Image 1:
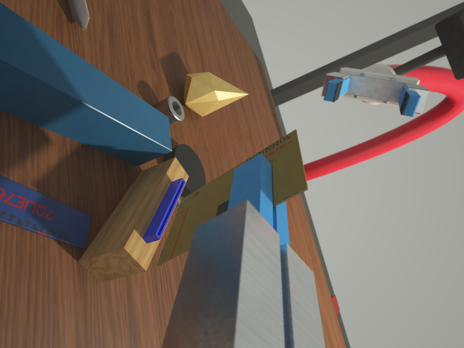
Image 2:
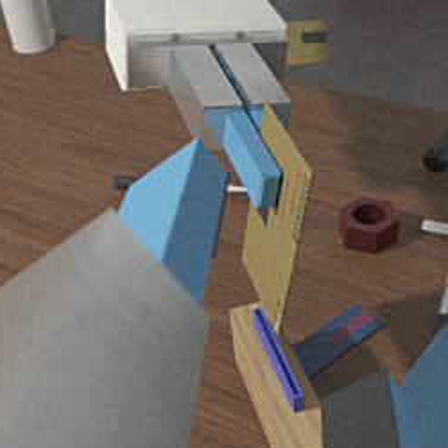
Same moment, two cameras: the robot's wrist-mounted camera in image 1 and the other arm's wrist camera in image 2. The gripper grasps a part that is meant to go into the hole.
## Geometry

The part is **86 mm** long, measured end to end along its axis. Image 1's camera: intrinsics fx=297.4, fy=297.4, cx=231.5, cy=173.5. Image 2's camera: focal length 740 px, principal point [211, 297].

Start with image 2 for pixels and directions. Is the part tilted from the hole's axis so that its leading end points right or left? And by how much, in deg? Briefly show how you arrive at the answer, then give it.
Leading end at [259, 296]
50 mm back along its center line: [274, 209]
If it were straight, that would be at [253, 209]
The difference has a component of 21.6 px right
At about 2.37 px/mm, that's 21.6 / 2.37 = 9.1 mm
Its back end leans asin(9.1 / 50) = 10° that way, so its leading end points left
Answer: left, 10°

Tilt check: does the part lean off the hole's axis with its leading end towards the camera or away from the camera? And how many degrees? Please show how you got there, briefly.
Leading end at [259, 296]
50 mm back along its center line: [274, 209]
If it were straight, that would be at [253, 209]
The difference has a component of 0.4 px away from the camera
At about 1.41 px/mm, that's 0.4 / 1.41 = 0.3 mm
Its back end leans asin(0.3 / 50) = 0° that way
Answer: 0°

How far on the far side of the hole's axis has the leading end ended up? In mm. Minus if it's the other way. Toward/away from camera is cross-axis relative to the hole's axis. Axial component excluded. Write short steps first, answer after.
Image 2: leading end at [259, 296], hole at [276, 350]
Image 1: leading end at [171, 228], hole at [172, 205]
Let g be the gap along the axis, d the offset away from image 2's camera, and s the offset to the right in image 2
s ≈ -6.1 mm
In image 2 it looks 25.6 mm out along the axis: 0.68 g + 0.74 d + 0.01 s = 25.6
In image 1 it looks -4.9 mm out along the axis: 0.83 g - 0.54 d - 0.15 s = -4.9
Solving: g = 9.7 mm, d = 25.7 mm
Answer: 25.7
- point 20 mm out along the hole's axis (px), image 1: [197, 196]
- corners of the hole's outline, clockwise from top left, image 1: [182, 180], [184, 182], [159, 235], [157, 233]
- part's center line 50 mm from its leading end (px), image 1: [239, 189]
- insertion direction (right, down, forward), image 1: [-0.87, 0.32, 0.37]
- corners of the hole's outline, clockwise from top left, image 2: [256, 311], [260, 310], [299, 393], [295, 394]
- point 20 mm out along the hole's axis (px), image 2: [274, 318]
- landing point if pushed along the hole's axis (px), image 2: [260, 311]
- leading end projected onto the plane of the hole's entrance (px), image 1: [157, 232]

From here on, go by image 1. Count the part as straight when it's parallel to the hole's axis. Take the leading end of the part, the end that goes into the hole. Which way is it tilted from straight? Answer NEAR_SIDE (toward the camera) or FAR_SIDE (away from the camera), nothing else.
FAR_SIDE
